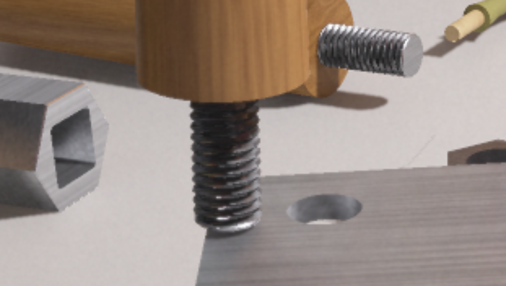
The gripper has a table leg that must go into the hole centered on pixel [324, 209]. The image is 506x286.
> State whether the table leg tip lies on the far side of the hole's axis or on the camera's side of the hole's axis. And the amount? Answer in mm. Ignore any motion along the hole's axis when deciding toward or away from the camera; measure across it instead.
camera's side, 3 mm
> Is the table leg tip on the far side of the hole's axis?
no
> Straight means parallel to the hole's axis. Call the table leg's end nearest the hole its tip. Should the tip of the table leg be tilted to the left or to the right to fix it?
The tip should be tilted to the right.
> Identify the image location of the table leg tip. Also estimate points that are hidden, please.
(227, 219)
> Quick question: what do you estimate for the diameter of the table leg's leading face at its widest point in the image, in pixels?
67 px
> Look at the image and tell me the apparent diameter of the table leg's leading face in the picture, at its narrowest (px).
26 px
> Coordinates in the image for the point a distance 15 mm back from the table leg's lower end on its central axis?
(224, 121)
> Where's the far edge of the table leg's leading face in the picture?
(227, 206)
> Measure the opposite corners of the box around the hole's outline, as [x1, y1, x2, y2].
[287, 194, 361, 224]
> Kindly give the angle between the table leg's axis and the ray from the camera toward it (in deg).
67.0°
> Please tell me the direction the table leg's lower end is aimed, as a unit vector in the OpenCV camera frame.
[0.00, 0.94, 0.34]
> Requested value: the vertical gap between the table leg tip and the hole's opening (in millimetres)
1 mm
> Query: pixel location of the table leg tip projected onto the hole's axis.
(324, 202)
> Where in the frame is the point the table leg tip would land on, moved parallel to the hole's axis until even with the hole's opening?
(228, 225)
